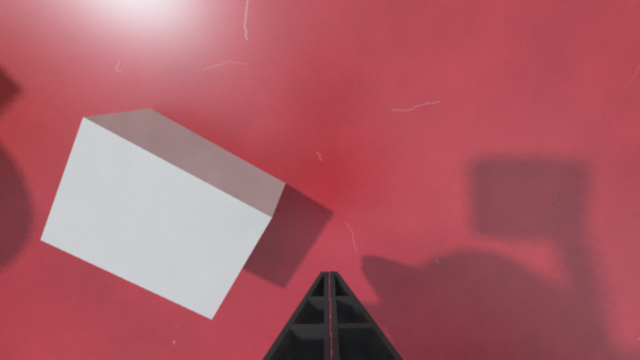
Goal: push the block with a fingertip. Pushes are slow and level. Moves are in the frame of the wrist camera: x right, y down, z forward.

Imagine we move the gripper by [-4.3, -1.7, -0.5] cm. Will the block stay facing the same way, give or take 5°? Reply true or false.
true

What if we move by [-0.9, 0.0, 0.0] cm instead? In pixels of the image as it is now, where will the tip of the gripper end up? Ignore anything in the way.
[304, 281]
